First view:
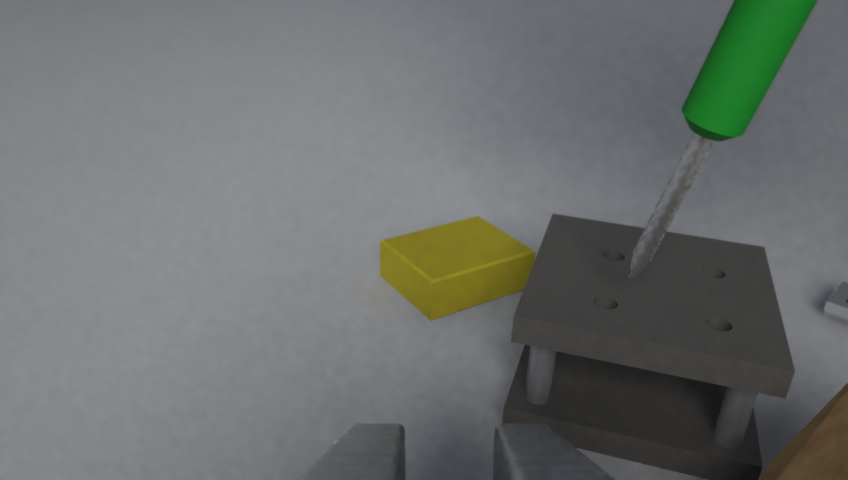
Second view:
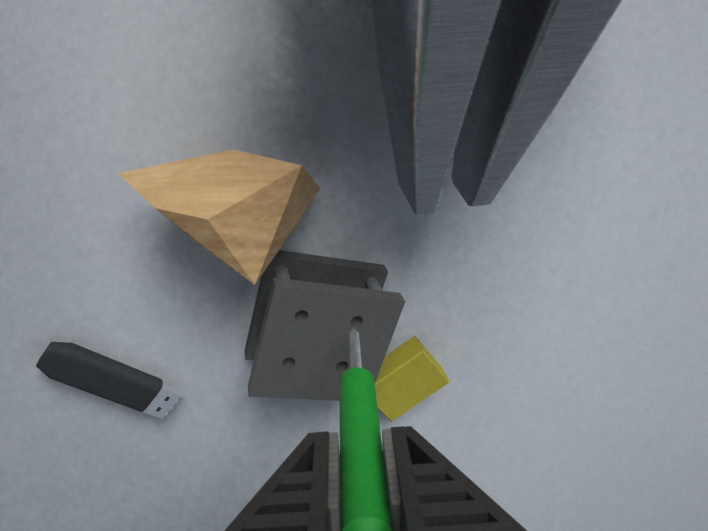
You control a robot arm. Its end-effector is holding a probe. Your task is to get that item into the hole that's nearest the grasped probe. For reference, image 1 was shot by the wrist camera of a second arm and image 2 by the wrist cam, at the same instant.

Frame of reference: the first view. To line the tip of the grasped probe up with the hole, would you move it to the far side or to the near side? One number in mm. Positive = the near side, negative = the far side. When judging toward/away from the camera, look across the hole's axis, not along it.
-2
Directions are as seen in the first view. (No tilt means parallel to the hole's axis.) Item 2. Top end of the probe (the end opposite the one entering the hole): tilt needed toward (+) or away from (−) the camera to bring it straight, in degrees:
-4.8°
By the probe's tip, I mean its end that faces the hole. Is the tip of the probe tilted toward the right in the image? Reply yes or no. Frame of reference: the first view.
no
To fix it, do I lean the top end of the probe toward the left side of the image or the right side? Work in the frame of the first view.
Left side
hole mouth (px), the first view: (605, 303)
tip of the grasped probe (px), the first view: (630, 278)
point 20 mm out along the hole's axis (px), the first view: (622, 205)
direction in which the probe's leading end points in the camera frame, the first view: [-0.23, 0.79, 0.57]
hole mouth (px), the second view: (356, 321)
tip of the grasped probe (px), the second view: (353, 328)
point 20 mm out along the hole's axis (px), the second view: (371, 357)
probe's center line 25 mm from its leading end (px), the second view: (356, 368)
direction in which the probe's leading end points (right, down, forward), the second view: [-0.03, -0.37, 0.93]
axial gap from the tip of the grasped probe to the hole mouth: 7 mm
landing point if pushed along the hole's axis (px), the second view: (348, 316)
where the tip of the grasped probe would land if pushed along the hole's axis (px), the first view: (623, 311)
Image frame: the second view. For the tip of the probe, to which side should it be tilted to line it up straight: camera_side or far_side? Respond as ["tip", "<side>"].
["tip", "camera_side"]
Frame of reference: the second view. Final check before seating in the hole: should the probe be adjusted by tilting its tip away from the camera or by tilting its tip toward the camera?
It should be adjusted by tilting its tip 11.7° toward the camera.
